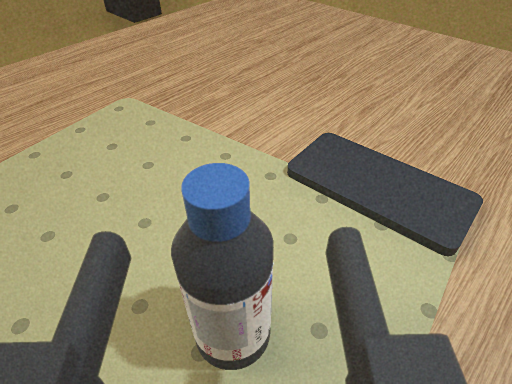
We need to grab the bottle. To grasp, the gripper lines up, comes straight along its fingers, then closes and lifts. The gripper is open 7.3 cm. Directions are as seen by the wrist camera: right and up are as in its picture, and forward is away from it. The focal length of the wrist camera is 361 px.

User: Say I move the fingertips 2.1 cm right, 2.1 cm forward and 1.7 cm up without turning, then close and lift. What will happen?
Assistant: A finger hits the bottle on the way in.

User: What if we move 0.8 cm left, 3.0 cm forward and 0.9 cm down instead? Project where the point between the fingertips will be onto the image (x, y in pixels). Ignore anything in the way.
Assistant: [215, 255]

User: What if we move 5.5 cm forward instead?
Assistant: [236, 229]

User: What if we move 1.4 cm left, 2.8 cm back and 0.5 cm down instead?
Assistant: [170, 278]

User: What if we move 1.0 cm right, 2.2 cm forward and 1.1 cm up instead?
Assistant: [254, 212]
